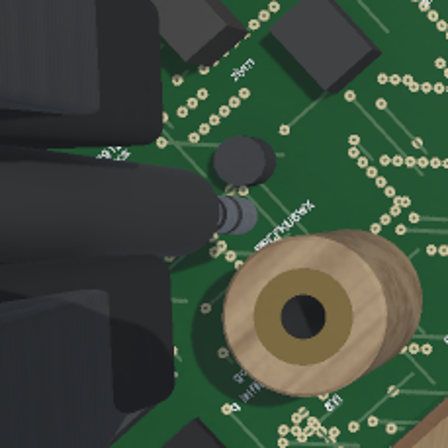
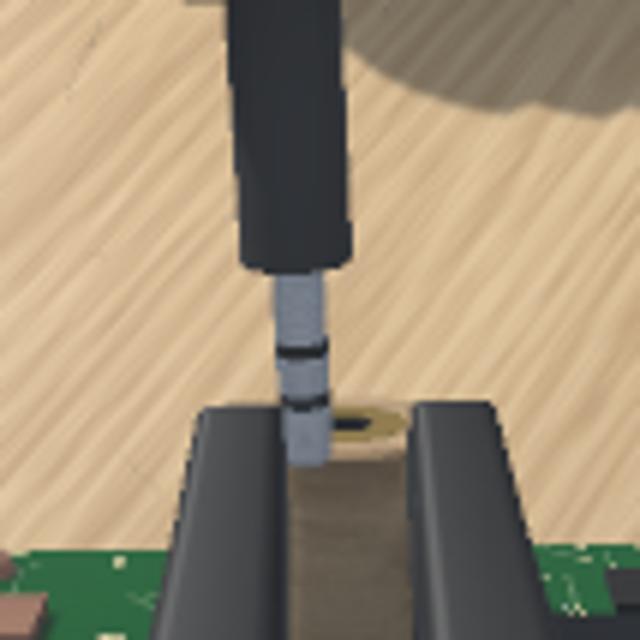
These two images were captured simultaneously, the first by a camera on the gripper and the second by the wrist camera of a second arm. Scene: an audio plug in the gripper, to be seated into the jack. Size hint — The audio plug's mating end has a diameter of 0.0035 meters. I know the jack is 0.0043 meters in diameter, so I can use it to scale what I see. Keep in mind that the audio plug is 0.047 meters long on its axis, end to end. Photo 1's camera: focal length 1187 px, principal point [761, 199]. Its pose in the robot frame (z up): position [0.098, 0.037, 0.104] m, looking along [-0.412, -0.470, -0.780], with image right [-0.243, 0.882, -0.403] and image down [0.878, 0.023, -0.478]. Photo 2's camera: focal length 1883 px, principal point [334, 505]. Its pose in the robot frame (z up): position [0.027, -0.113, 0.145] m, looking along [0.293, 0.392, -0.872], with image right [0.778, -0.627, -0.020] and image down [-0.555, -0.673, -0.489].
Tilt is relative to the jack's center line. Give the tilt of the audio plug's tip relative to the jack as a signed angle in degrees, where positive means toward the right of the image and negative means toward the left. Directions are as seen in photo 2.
+1.8°
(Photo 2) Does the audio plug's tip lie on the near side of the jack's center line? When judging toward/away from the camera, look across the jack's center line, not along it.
Yes
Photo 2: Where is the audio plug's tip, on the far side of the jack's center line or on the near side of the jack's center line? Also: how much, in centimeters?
Near side, 1.1 cm
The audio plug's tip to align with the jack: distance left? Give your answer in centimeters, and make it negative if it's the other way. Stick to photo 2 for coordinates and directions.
-0.3
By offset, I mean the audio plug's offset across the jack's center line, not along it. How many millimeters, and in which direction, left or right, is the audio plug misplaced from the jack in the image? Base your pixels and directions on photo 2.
3 mm, left
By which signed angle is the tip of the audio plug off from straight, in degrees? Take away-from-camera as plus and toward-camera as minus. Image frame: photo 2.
+2.3°
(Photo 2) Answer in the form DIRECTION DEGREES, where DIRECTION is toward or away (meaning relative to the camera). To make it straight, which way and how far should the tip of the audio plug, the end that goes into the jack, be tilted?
toward 2.3
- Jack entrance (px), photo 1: [303, 316]
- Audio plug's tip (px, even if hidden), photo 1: [240, 215]
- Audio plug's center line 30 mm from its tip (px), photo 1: [72, 207]
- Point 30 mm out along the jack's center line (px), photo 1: [161, 365]
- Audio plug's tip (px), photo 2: [308, 461]
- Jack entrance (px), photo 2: [344, 424]
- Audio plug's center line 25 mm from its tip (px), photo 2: [287, 90]
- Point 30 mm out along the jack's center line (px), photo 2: [337, 2]
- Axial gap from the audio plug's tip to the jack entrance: 0.1 cm
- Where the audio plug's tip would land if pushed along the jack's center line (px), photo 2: [308, 470]
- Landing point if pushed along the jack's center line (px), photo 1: [243, 215]
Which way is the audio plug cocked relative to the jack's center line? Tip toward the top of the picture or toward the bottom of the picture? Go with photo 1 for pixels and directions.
Down
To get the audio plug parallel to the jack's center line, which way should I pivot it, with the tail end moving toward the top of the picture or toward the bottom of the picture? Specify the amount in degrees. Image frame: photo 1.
Down, 2.9 degrees
